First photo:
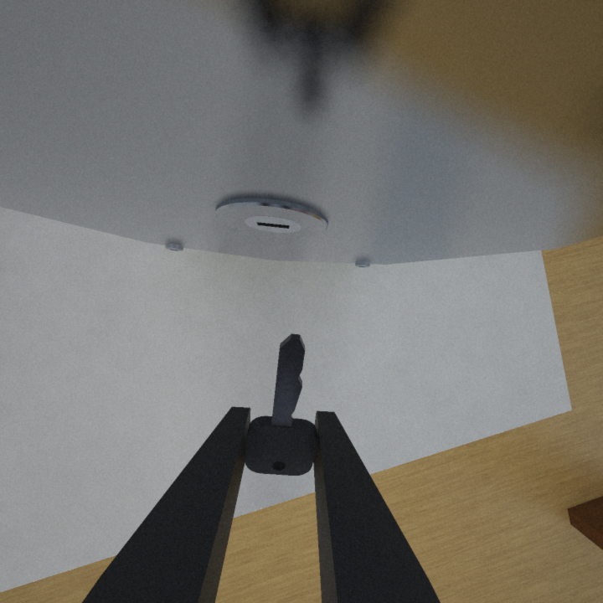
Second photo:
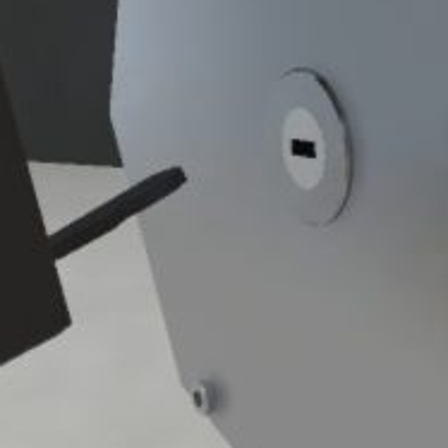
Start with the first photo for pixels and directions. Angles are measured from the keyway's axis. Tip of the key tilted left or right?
Right

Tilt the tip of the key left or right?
Left

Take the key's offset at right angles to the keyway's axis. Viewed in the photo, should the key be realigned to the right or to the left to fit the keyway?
Left

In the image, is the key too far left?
No

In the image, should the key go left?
Yes

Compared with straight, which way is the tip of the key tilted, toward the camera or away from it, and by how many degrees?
Toward the camera, 21°

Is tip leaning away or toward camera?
toward
